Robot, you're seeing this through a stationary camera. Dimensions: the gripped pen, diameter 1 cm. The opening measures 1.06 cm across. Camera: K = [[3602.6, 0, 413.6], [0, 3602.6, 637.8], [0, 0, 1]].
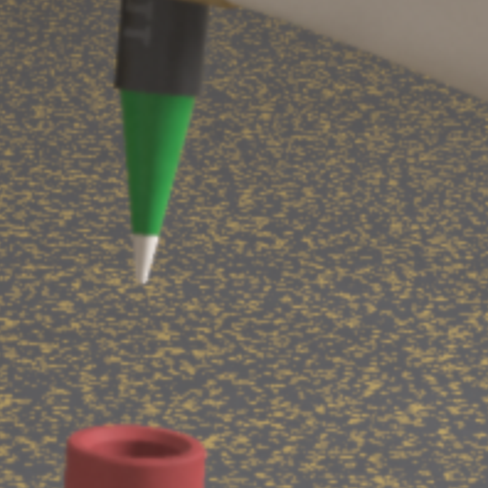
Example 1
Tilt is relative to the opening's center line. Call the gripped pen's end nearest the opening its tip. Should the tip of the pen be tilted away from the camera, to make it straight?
Yes
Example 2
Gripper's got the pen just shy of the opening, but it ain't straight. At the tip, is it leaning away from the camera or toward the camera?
Toward
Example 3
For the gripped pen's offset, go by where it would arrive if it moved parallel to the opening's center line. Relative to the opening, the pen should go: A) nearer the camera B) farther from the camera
A
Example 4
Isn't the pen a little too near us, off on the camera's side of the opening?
No
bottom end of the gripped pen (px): [141, 282]
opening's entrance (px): [136, 442]
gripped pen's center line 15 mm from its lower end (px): [152, 150]
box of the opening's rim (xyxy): [90, 430, 182, 455]
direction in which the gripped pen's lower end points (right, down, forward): [-0.10, 0.98, 0.18]
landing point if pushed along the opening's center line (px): [131, 433]
